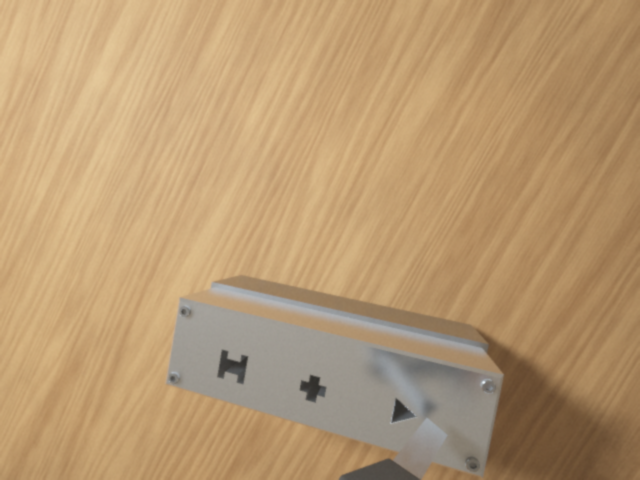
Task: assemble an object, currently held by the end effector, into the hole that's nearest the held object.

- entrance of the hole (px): (401, 412)
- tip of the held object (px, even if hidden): (433, 430)
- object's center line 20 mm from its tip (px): (418, 453)
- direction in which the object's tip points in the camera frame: [0.54, 0.06, 0.84]
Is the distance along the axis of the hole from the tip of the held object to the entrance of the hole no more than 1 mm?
no
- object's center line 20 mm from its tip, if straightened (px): (440, 461)
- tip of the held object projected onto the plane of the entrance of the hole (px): (431, 419)
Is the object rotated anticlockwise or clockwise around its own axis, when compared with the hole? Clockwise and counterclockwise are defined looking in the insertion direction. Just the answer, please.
anticlockwise
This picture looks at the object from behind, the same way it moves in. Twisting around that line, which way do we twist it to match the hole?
Clockwise.
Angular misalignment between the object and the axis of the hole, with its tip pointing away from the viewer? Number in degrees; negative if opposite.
+7
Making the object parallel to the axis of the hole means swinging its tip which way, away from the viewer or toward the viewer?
toward
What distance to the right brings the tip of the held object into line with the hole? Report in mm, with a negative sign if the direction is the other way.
-12.1
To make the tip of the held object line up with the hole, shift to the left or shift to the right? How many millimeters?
12.1 mm left
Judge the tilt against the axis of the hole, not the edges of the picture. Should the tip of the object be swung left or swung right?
It should be swung left.
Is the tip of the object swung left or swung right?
It's swung right.
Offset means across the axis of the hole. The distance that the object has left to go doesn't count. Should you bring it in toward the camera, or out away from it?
In toward the camera
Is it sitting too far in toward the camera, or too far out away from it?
Too far out away from it
